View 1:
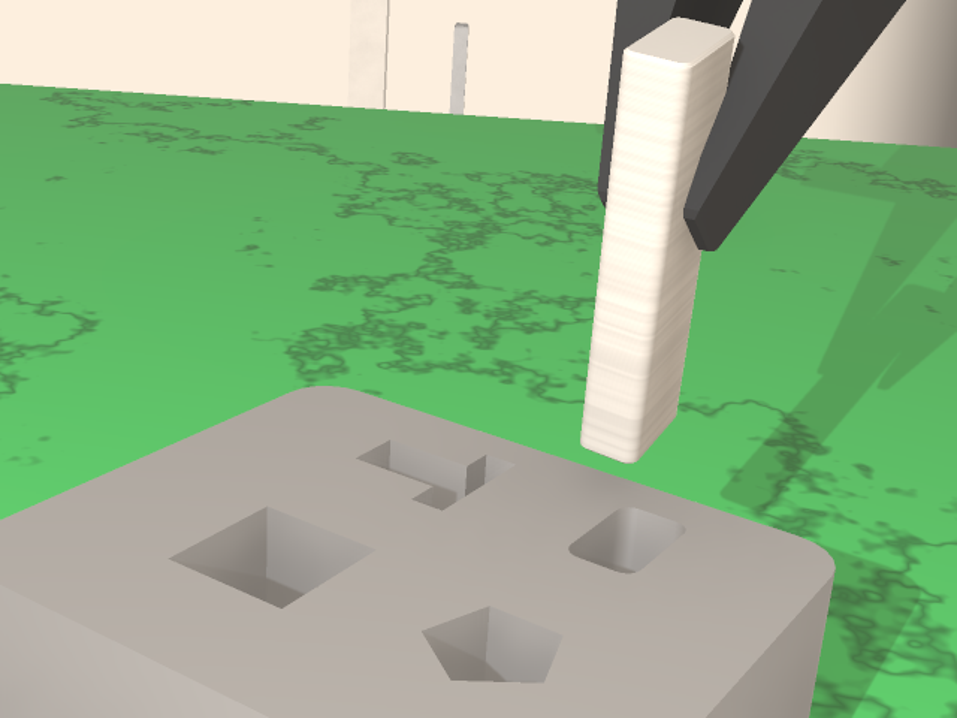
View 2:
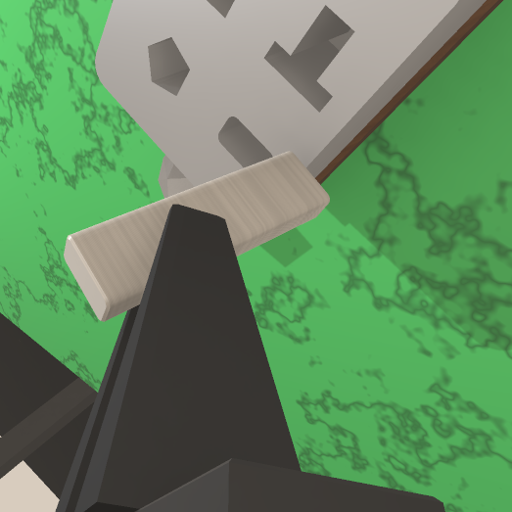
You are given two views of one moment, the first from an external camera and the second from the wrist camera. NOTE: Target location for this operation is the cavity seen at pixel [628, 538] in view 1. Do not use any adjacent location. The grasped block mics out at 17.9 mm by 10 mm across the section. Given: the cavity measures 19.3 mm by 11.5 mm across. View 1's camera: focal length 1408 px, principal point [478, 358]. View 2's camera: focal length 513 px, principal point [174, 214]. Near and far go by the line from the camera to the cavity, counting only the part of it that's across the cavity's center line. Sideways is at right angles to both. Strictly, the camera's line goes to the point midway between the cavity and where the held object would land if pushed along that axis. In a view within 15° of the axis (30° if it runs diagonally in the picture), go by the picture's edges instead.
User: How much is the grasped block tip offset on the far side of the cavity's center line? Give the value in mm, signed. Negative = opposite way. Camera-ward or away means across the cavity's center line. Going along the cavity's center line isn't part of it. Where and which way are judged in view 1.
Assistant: 24
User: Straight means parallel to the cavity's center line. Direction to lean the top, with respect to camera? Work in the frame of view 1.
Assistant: Away from the camera.
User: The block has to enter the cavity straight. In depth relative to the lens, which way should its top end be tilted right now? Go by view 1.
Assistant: Away from the lens
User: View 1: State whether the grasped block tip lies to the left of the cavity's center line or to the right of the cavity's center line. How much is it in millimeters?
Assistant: 2 mm left
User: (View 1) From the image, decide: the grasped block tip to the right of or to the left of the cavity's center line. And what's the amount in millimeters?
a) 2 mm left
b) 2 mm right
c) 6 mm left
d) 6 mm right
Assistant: a
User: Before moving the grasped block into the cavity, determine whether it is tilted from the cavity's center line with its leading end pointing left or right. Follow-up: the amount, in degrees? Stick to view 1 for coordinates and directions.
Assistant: 1° left
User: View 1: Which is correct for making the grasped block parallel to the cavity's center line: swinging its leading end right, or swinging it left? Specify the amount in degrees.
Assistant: 1° right
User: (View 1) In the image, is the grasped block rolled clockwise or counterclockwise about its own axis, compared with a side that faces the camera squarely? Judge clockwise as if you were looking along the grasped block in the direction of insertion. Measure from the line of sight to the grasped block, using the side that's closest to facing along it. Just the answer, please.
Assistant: clockwise
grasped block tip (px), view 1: [628, 430]
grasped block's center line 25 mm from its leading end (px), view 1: [646, 296]
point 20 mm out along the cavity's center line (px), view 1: [642, 414]
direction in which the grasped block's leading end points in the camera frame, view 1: [-0.05, 0.84, 0.54]
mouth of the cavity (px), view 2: [244, 148]
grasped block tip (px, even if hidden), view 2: [302, 183]
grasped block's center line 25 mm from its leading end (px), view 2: [232, 214]
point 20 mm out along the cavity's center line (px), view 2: [202, 171]
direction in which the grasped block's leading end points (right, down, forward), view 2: [0.81, -0.33, 0.49]
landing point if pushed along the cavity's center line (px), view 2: [315, 174]
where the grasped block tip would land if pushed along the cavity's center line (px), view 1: [624, 468]
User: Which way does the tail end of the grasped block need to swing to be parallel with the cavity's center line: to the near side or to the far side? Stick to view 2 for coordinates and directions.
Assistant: near side
